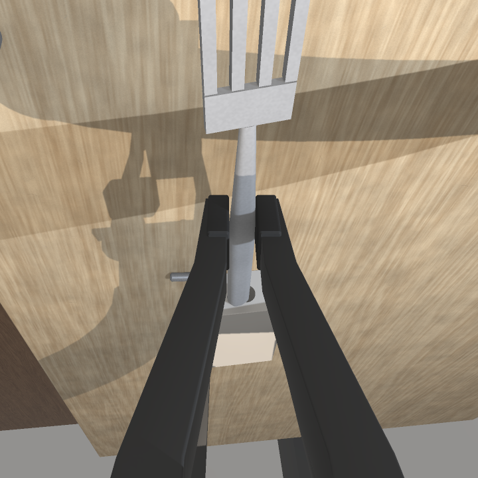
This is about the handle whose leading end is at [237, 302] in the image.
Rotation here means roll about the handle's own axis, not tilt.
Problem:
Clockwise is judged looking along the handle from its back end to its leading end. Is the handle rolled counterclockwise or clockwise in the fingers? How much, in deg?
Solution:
14 deg counterclockwise

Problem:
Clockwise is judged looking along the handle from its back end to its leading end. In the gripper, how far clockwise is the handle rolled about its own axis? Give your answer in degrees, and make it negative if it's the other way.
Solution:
-14
